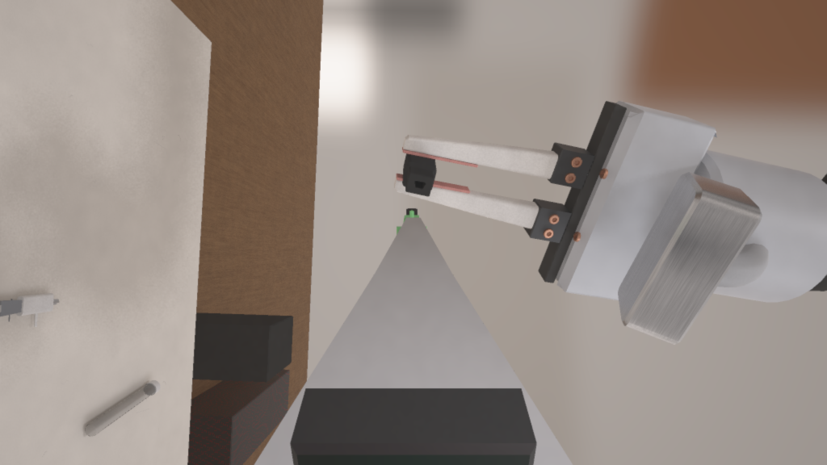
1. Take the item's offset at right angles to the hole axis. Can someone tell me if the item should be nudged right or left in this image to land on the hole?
It should be nudged right.

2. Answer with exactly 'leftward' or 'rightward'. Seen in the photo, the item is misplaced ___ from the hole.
leftward

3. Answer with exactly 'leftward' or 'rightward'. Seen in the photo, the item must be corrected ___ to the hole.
rightward

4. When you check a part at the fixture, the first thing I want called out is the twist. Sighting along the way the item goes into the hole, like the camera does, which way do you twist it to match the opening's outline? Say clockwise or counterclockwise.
clockwise

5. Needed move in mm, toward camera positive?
2.0 mm

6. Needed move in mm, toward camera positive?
2.0 mm
